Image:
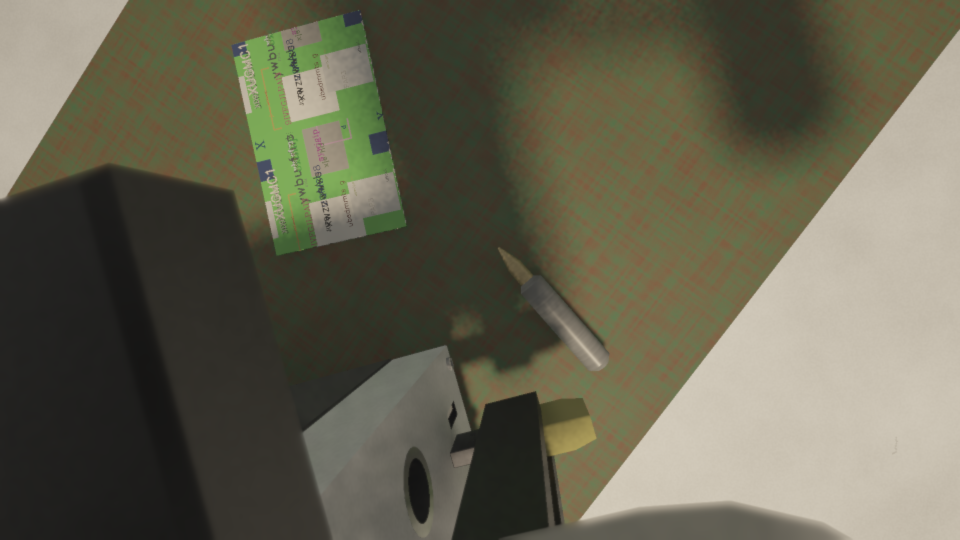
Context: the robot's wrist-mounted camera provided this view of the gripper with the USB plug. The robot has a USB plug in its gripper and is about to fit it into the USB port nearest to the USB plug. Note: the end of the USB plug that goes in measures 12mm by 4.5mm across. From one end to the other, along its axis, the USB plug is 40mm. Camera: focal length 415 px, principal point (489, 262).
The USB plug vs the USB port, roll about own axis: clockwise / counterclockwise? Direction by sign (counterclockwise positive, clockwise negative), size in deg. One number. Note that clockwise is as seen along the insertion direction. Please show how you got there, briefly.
Across its leading end, its midline runs from (452, 443) to (457, 458)
Matched to the USB port, that would run from (452, 443) to (457, 458)
So it's rolled about 0°
So: 0
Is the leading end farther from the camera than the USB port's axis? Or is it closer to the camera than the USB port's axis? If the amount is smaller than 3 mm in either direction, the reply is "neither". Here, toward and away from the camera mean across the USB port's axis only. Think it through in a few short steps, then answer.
Leading end at (455, 450), USB port at (452, 414)
Gap along the axis ≈ 0.2 mm
Pushed straight in, it lands at (454, 450)
Its miss has a component of 4.7 px closer to the camera
Scale that way ≈ 0.87 px/mm
Offset = 4.7 / 0.87 = 5.4 mm
So: closer
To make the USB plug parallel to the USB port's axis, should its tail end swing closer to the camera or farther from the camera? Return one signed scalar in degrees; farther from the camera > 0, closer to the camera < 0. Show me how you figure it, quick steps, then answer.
If it were straight, the USB plug would be seen about 75° from end-on
It's seen about 75° from end-on
Its tail end leans 75 - 75 = 0°
So: 0
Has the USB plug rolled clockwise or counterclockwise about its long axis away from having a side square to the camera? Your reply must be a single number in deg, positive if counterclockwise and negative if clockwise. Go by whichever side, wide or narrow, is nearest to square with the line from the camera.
23
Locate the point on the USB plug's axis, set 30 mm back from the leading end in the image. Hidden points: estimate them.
(556, 425)
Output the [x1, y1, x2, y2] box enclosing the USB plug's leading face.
[449, 434, 460, 468]
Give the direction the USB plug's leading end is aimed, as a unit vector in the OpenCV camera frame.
[-0.96, 0.27, 0.08]
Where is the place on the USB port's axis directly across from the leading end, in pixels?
(452, 414)
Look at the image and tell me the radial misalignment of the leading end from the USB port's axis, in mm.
11.3 mm
